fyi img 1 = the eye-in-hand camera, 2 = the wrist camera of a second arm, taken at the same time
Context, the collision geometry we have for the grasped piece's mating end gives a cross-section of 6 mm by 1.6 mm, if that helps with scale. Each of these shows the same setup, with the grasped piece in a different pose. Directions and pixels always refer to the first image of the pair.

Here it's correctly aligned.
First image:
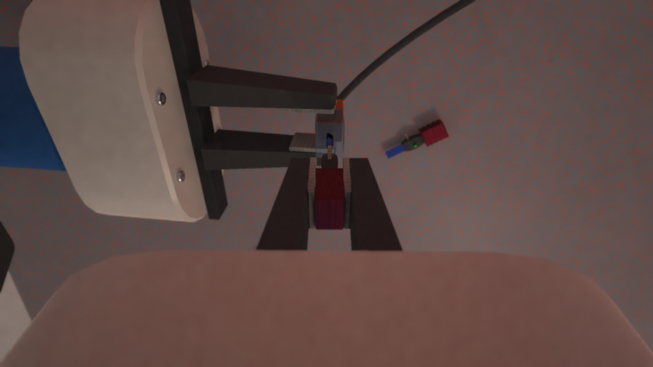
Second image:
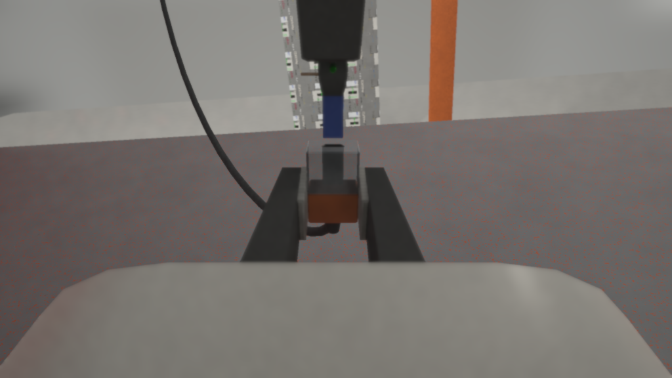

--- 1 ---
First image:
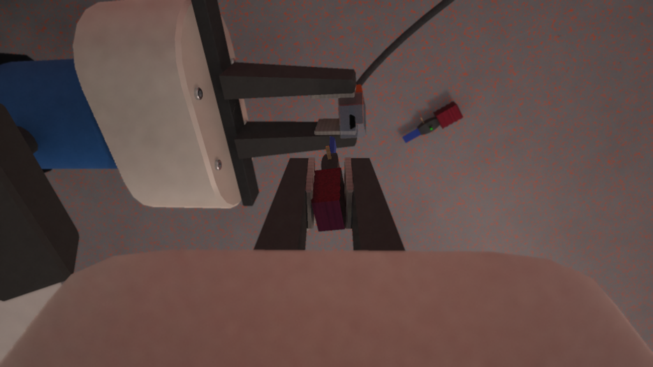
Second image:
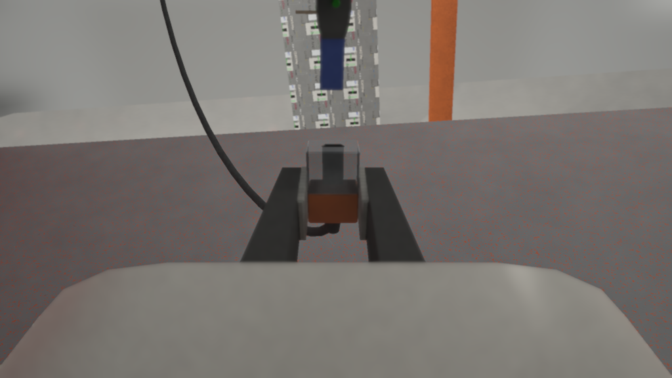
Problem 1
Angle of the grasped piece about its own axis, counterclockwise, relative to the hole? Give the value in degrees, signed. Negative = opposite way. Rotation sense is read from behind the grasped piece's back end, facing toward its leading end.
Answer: 5
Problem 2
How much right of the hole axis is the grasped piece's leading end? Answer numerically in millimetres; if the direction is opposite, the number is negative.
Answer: -8.2
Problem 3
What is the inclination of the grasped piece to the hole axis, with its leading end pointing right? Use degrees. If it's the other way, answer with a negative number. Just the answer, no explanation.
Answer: 2
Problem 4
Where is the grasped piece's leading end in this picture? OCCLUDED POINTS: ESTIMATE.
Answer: [333, 142]

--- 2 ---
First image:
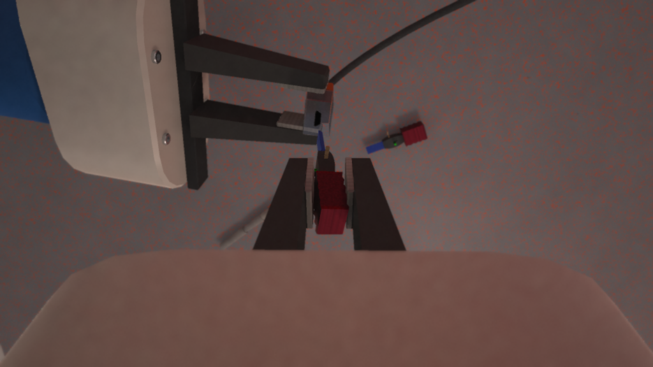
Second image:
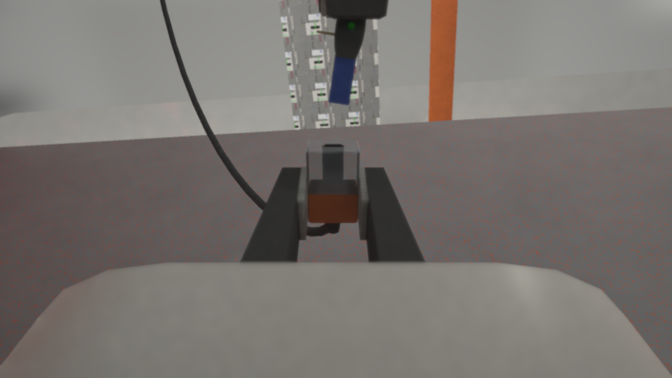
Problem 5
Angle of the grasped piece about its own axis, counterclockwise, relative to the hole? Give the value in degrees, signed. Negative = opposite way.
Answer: 0
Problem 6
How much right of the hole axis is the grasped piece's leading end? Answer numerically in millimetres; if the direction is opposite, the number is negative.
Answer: 1.1
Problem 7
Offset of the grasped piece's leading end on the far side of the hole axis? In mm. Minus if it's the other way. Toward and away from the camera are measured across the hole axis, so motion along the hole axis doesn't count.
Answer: 1.7
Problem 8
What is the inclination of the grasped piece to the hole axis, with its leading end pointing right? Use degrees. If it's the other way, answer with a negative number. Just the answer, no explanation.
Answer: -7
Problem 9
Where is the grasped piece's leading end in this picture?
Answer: [319, 136]

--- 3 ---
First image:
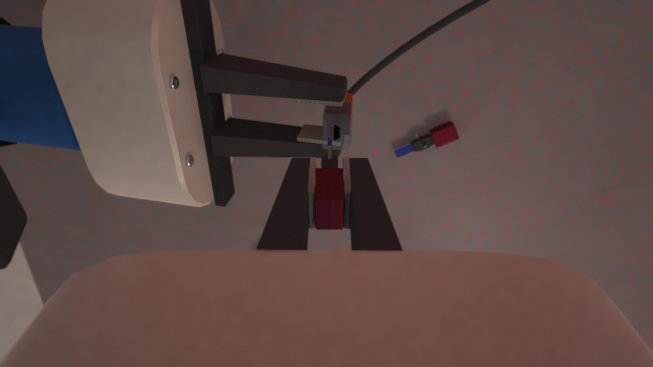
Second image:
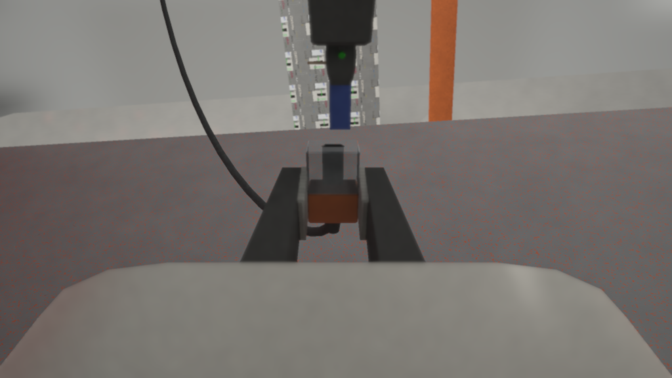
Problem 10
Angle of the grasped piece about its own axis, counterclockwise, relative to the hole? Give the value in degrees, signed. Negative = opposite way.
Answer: 2
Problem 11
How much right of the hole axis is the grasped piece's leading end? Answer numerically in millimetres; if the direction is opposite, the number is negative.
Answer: -2.2
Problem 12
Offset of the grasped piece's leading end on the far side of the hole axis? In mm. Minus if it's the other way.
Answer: 2.2
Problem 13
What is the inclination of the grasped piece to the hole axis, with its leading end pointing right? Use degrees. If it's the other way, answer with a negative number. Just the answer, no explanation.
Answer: -3
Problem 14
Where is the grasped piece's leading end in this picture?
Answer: [329, 143]

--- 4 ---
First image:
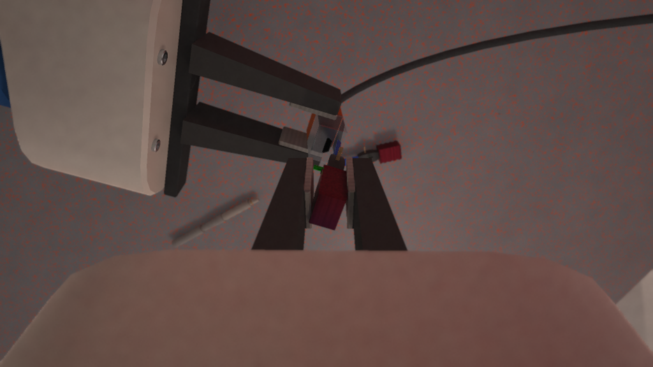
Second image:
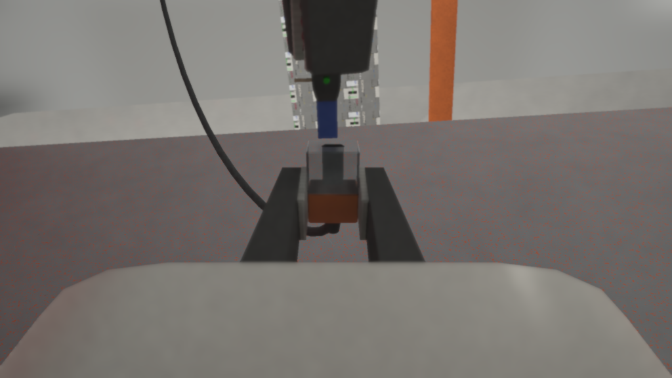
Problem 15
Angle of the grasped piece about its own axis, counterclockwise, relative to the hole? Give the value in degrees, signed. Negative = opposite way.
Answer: 2
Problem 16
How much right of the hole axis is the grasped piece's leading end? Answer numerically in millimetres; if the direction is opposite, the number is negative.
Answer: 3.8
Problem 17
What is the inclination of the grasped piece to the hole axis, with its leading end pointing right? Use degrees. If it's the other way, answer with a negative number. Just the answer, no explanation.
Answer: 9
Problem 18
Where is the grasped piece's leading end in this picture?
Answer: [337, 146]
